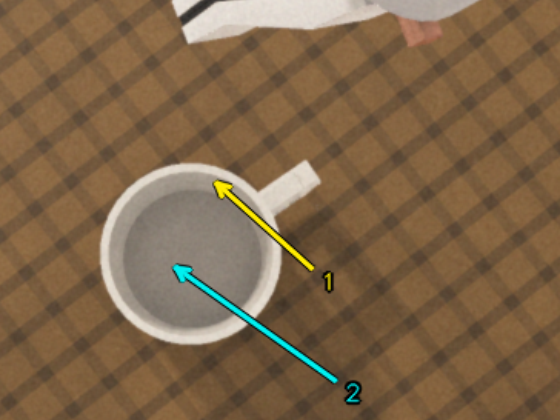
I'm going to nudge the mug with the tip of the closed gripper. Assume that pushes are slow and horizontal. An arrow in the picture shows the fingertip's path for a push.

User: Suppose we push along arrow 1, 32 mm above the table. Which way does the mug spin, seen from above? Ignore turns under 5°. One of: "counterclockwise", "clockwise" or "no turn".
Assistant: counterclockwise
